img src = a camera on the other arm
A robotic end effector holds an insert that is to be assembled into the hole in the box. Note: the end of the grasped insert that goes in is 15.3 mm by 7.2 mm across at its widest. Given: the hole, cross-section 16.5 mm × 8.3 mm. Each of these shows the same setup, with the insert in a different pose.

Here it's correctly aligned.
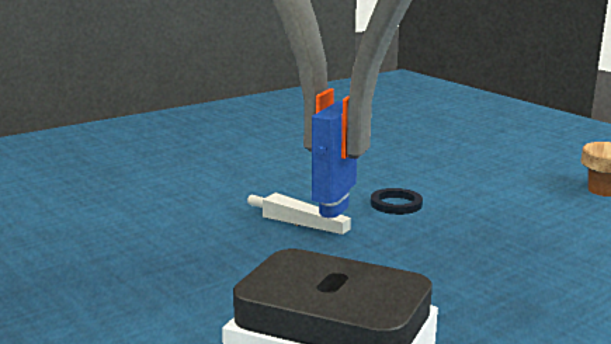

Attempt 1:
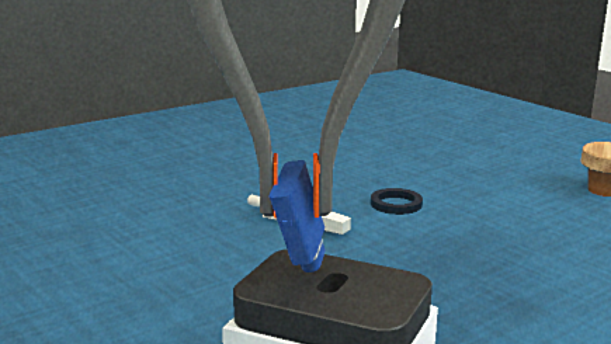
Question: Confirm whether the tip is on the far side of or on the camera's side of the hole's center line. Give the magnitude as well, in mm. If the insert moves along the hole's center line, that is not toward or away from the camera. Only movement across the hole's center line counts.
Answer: 9.5 mm to the far side

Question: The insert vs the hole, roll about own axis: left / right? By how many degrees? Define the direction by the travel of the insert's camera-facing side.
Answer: 10° right

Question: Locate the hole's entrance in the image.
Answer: (332, 282)

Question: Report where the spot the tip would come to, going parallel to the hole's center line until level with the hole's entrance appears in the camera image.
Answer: (313, 270)

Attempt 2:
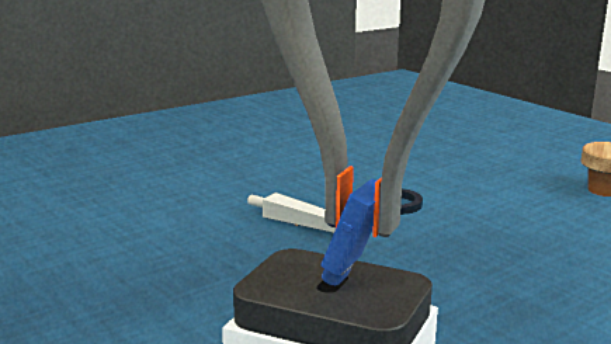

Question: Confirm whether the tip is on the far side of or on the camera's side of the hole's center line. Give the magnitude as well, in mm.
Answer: 2.4 mm to the far side

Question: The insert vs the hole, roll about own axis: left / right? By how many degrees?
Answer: 0°

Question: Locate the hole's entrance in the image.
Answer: (332, 282)

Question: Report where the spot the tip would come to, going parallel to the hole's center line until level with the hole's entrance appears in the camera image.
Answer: (334, 279)

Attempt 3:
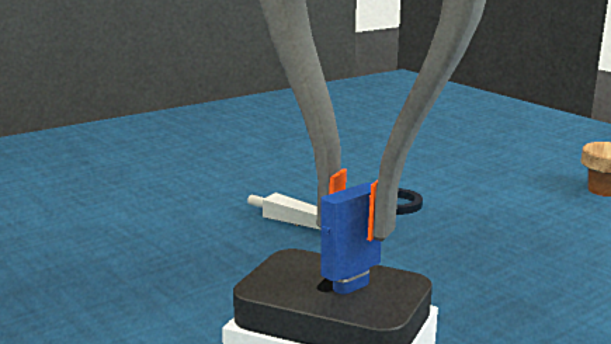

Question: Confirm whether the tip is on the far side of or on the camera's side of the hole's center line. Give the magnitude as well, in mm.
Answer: 2.8 mm to the camera's side

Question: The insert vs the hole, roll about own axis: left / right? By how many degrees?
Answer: 25° left

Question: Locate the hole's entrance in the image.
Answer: (332, 282)

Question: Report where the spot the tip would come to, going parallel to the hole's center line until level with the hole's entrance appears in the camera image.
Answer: (351, 286)

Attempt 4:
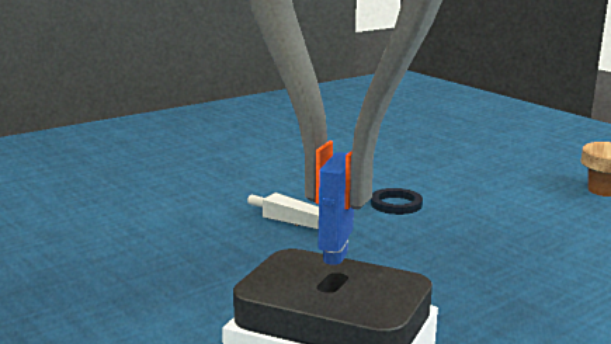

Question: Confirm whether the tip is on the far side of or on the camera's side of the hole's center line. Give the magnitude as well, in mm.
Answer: 6.2 mm to the far side

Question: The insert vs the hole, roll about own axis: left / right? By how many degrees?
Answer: 9° right

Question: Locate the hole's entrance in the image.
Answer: (332, 282)

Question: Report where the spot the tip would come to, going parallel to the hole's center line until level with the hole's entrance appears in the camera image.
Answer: (335, 275)

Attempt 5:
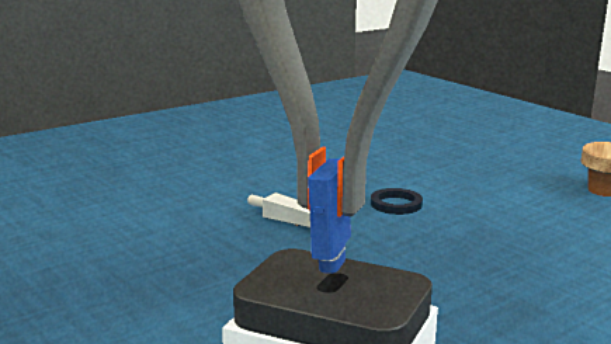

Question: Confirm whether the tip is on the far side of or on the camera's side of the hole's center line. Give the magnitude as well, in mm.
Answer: 0.3 mm to the camera's side

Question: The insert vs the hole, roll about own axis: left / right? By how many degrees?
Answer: 5° right

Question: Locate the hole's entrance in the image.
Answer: (332, 282)

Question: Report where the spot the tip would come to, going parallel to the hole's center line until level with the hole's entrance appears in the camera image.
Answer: (332, 283)

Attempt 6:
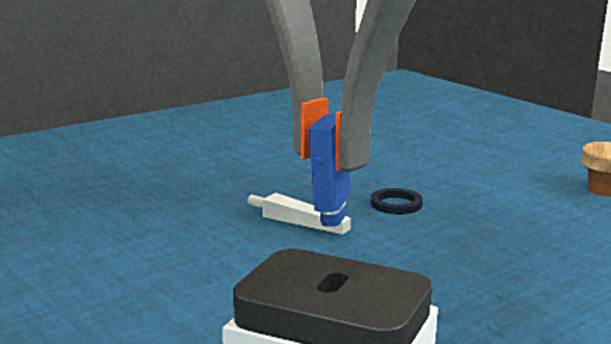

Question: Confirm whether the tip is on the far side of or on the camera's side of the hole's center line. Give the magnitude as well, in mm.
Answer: 4.9 mm to the far side

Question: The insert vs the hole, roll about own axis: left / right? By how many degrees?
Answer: 8° right

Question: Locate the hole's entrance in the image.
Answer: (332, 282)

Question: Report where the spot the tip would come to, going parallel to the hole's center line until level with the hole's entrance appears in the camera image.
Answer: (332, 276)

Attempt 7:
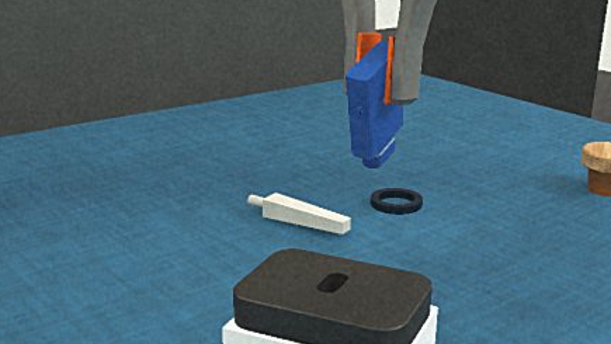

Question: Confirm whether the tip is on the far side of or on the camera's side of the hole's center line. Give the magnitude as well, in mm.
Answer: 5.1 mm to the camera's side

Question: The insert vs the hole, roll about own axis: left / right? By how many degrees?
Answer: 8° left

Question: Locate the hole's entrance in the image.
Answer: (332, 282)

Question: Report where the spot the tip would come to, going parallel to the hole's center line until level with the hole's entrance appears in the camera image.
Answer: (373, 290)
